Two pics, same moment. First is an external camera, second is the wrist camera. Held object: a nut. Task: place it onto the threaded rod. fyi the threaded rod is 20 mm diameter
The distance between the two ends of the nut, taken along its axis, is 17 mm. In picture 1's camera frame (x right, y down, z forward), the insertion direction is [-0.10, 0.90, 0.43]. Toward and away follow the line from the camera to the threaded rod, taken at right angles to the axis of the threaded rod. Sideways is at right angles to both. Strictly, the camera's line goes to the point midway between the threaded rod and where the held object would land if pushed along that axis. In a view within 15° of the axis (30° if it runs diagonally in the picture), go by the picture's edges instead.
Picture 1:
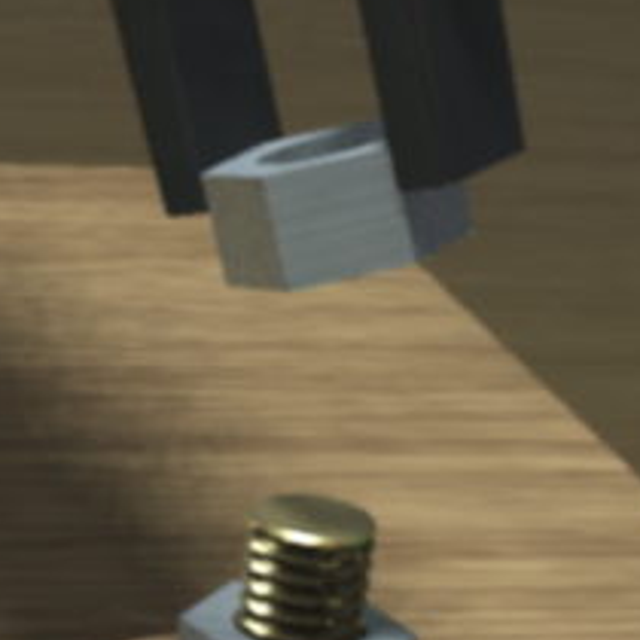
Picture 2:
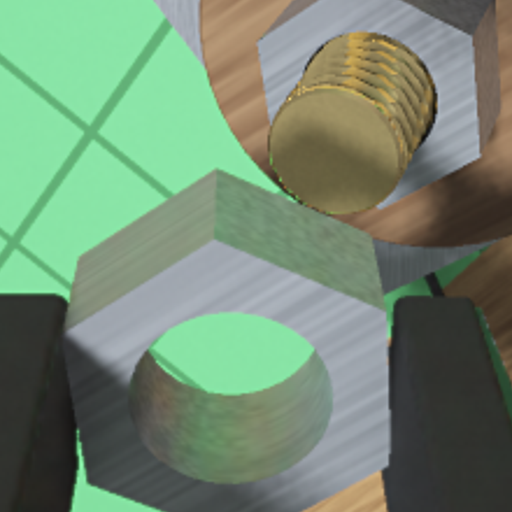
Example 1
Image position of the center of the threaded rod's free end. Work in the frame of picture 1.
(314, 515)

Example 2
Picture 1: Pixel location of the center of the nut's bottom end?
(349, 259)

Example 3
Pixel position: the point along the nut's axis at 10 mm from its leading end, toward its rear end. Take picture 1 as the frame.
(335, 192)

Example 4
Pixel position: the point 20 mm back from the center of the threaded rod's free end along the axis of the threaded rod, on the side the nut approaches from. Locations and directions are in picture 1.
(331, 390)

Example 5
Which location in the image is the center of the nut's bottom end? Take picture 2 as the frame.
(231, 317)

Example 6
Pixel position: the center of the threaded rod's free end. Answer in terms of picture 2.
(332, 154)

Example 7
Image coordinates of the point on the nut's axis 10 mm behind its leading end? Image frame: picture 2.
(230, 364)

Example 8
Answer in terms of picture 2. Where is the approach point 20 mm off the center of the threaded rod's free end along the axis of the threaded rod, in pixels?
(287, 227)

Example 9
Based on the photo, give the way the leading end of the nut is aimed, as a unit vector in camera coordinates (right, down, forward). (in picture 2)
[0.00, -0.51, 0.86]

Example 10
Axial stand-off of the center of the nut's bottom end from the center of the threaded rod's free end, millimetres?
40.4 mm

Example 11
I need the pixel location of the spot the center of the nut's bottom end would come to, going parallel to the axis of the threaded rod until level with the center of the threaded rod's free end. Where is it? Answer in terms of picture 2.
(332, 155)

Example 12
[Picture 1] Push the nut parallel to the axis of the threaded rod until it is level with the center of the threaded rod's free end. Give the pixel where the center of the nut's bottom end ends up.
(315, 515)

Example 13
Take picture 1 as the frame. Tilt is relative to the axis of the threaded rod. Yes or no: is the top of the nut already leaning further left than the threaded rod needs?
yes

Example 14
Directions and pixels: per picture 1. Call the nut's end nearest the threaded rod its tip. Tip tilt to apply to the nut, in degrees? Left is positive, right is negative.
+20°

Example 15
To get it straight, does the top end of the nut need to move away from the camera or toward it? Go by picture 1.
Toward
